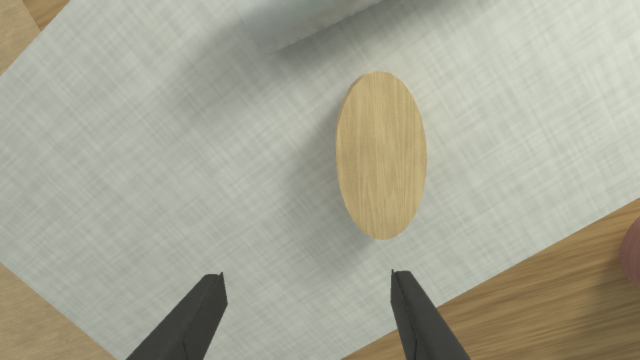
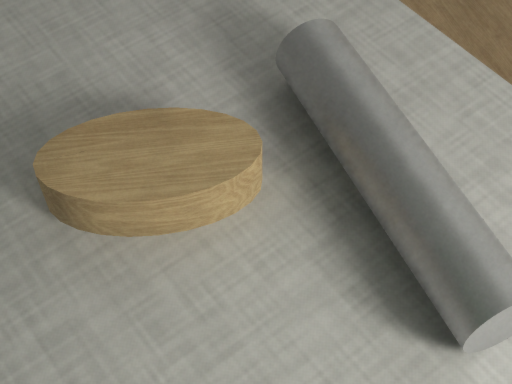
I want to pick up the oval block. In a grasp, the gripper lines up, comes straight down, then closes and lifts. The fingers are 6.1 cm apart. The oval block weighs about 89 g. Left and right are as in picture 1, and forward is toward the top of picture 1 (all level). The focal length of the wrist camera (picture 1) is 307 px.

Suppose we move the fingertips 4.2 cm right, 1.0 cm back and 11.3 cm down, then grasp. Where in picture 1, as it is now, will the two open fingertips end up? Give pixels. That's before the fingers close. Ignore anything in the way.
(333, 200) and (418, 198)

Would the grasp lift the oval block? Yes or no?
Yes
